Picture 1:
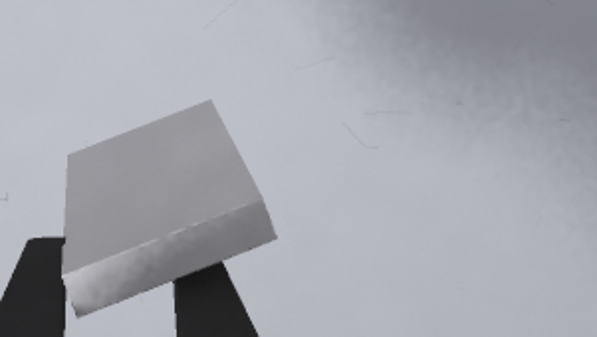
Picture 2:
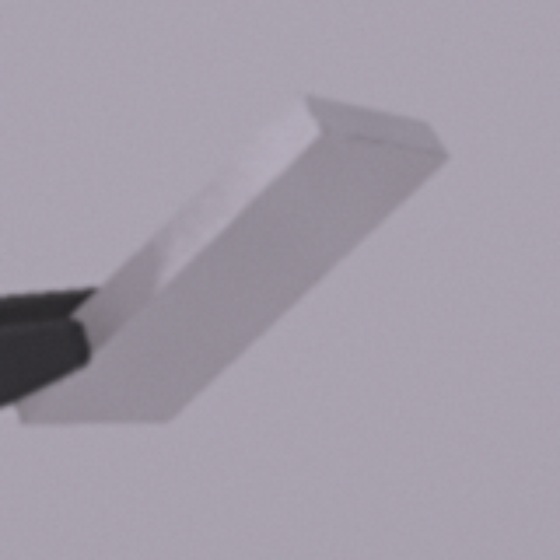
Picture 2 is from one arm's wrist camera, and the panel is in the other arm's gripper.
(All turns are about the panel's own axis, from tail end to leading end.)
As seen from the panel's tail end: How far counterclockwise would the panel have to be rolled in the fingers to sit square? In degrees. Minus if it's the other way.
-20
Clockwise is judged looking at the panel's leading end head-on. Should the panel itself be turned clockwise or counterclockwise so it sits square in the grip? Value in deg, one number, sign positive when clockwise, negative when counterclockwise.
-20
